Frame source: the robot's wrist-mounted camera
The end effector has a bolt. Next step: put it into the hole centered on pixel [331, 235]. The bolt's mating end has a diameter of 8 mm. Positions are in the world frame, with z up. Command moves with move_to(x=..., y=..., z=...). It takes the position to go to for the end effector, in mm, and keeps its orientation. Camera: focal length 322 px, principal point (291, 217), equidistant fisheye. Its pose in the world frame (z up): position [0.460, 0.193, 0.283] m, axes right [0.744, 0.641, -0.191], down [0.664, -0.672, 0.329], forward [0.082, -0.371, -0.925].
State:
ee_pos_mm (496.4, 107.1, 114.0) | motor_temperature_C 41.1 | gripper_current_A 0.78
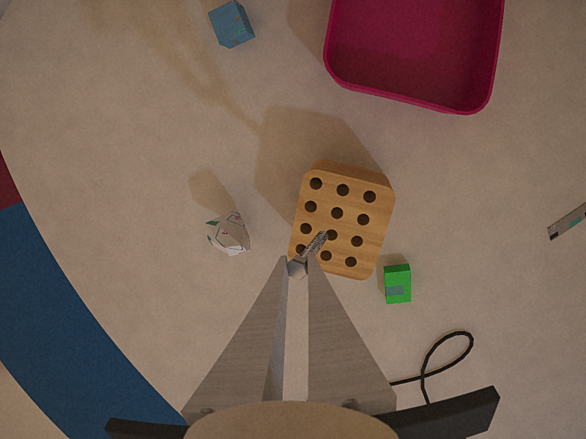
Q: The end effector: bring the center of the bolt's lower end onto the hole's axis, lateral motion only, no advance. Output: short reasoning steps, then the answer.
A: Now at (496.4, 107.1, 114.0)
Move by (6.9, -0.2, 0.0)
x: 496.4 + 6.9 = 503.3
y: 107.1 - 0.2 = 106.9
z: 114.0 + 0.0 = 114.0
Answer: move_to(x=503.3, y=106.9, z=114.0)
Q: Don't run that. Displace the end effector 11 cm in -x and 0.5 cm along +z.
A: move_to(x=386.4, y=107.1, z=119.0)
